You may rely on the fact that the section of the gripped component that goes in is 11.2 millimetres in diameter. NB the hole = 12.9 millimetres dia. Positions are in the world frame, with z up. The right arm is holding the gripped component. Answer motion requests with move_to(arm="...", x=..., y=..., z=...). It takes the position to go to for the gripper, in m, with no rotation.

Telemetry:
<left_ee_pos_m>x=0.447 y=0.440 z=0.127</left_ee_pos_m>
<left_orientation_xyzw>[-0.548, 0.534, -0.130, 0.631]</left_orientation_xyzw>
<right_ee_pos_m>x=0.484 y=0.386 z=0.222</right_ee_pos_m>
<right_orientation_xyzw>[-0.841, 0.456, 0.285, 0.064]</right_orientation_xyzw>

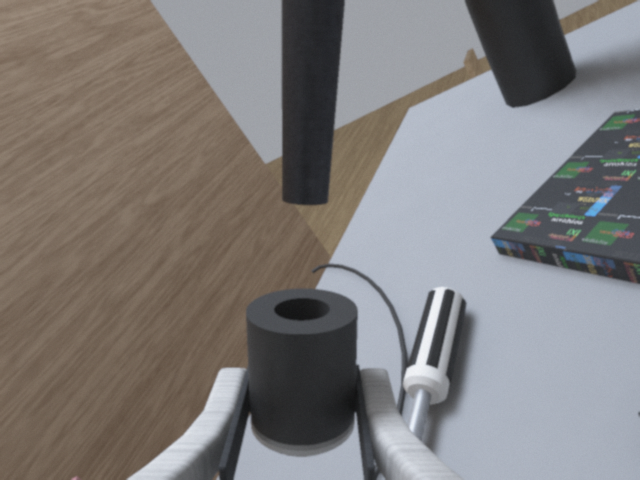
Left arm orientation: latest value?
[-0.548, 0.534, -0.130, 0.631]

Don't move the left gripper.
move_to(arm="left", x=0.447, y=0.440, z=0.127)
